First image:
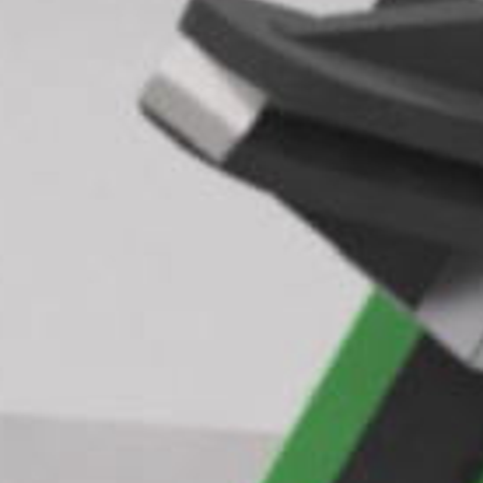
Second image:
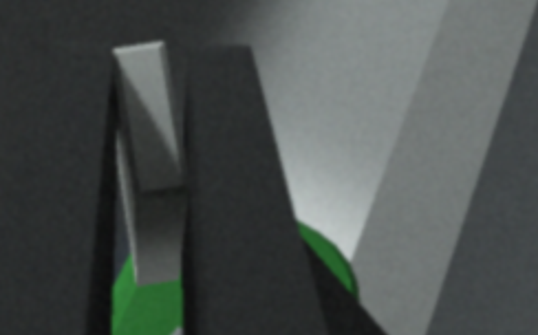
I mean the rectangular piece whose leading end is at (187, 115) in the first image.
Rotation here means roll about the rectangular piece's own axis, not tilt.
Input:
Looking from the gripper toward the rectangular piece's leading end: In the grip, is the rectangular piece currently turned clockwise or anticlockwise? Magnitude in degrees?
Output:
10 degrees anticlockwise
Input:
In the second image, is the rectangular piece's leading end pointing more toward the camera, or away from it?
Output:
away
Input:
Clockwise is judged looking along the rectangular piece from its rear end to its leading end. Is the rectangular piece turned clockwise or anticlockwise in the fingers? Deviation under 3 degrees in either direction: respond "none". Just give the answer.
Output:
anticlockwise
